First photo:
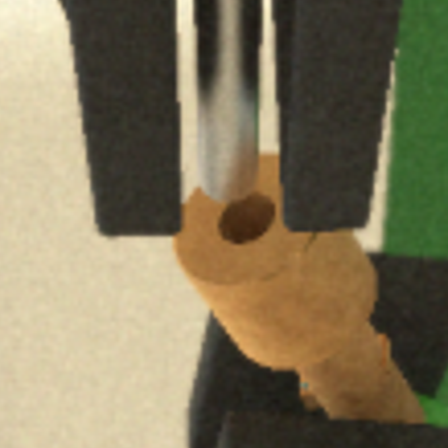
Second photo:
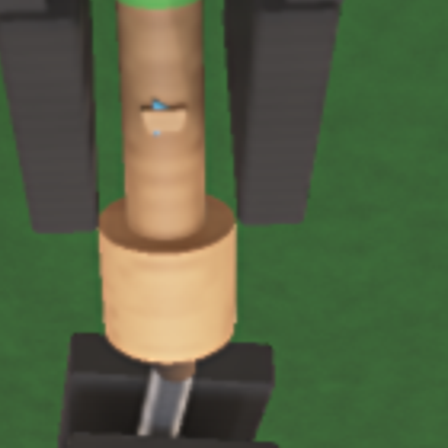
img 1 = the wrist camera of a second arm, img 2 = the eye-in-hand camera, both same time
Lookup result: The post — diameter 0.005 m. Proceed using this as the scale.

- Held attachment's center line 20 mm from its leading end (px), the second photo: (164, 163)
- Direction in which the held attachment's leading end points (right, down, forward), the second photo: [0.02, 0.78, 0.63]
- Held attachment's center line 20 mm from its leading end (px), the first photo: (327, 339)

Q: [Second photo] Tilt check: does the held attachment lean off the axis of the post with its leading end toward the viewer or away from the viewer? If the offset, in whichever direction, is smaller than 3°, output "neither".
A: Toward

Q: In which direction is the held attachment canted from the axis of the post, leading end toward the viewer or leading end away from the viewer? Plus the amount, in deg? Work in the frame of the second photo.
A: 21° toward
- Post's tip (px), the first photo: (228, 176)
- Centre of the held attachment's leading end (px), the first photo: (246, 218)
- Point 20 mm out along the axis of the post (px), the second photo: (200, 258)
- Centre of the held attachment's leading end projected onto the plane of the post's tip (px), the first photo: (247, 188)
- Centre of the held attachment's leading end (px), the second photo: (169, 327)
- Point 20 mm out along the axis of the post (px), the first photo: (227, 290)

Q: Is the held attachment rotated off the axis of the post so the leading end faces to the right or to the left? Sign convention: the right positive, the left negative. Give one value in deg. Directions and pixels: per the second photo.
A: 13

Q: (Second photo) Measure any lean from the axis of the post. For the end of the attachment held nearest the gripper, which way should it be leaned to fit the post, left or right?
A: right
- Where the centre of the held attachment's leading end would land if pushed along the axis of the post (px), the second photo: (164, 351)

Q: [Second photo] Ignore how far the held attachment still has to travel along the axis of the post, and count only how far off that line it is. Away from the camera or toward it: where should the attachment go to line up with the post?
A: Toward it

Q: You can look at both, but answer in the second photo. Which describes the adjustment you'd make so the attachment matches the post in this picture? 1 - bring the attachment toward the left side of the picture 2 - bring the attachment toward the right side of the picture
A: 2
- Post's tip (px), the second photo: (174, 363)

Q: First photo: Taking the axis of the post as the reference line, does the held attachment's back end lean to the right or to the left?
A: Right

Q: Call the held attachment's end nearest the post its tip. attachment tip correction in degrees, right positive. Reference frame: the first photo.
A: 24
